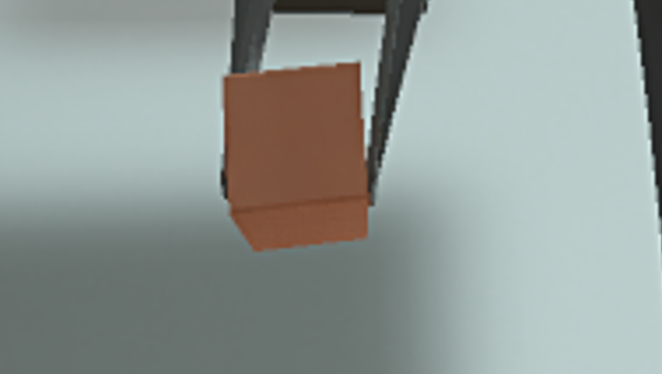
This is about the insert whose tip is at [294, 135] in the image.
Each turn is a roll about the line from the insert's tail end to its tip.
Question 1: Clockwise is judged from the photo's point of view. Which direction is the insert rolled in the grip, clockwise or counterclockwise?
counterclockwise
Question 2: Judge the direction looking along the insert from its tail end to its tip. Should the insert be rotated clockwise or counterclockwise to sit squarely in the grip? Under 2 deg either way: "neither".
counterclockwise
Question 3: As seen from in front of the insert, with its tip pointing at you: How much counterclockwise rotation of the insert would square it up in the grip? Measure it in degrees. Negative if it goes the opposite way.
-9
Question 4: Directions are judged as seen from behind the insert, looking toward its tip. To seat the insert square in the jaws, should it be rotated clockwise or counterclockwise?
counterclockwise
